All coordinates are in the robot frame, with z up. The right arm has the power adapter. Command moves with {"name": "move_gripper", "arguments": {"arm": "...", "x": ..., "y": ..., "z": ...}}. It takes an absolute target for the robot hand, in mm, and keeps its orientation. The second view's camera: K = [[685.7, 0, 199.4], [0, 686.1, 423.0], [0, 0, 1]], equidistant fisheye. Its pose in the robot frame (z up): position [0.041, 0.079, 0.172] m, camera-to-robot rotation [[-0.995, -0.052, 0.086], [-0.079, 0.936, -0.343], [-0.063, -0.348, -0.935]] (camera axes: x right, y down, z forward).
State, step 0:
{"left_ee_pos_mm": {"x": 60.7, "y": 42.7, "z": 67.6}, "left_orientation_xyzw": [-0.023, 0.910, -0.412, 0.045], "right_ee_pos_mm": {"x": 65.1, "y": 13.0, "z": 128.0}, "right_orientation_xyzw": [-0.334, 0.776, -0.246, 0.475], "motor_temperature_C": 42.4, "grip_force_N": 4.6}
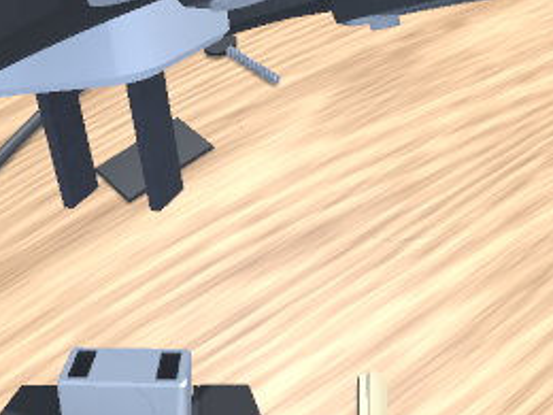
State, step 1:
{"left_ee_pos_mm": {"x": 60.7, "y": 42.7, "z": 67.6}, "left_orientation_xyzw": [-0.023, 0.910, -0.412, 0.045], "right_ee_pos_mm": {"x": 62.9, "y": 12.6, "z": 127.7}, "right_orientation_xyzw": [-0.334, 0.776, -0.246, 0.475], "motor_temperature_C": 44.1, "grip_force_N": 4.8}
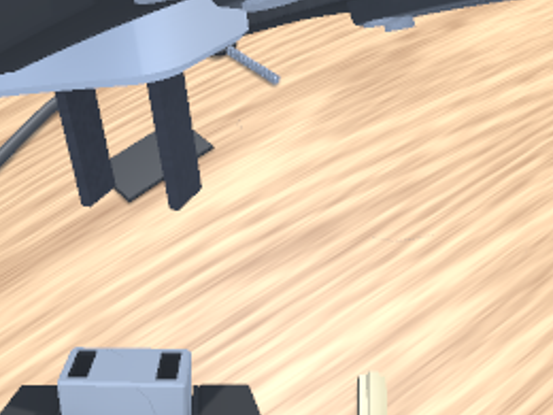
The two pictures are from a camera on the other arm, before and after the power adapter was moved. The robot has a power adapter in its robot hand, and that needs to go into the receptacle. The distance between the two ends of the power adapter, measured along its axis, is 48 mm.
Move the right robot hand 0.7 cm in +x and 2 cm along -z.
{"name": "move_gripper", "arguments": {"arm": "right", "x": 69.9, "y": 12.6, "z": 107.7}}
